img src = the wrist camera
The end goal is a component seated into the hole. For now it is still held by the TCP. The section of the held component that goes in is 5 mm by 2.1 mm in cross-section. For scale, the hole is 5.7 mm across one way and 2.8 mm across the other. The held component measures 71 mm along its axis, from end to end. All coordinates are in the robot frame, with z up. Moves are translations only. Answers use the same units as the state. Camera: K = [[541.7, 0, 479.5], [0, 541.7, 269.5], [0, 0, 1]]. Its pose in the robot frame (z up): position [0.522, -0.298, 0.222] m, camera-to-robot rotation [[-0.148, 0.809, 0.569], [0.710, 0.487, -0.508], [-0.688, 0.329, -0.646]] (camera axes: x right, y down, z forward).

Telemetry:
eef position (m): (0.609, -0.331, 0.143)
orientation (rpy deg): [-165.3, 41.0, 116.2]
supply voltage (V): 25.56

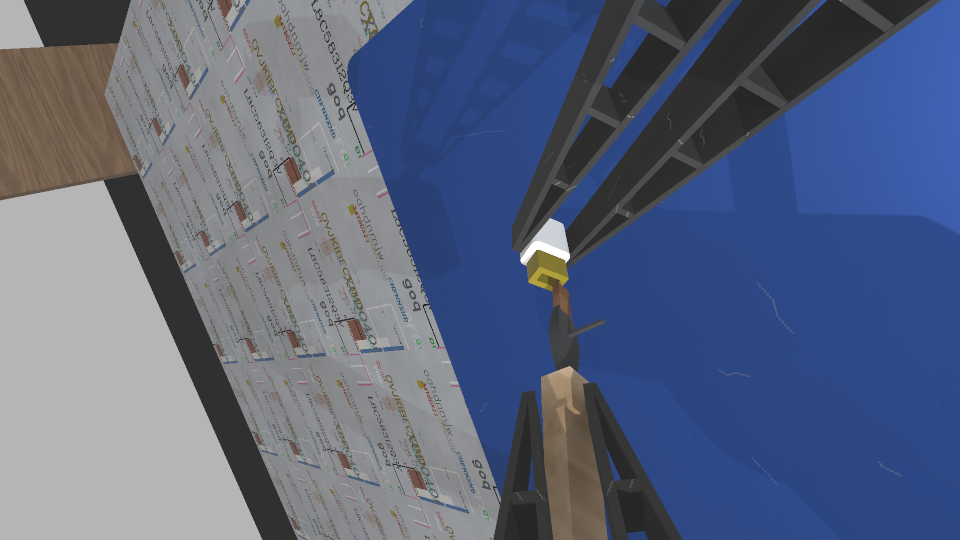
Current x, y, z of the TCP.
(0.609, -0.331, 0.143)

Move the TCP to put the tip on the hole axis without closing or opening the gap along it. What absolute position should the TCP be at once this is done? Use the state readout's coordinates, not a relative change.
(0.608, -0.333, 0.146)

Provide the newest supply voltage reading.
25.56 V
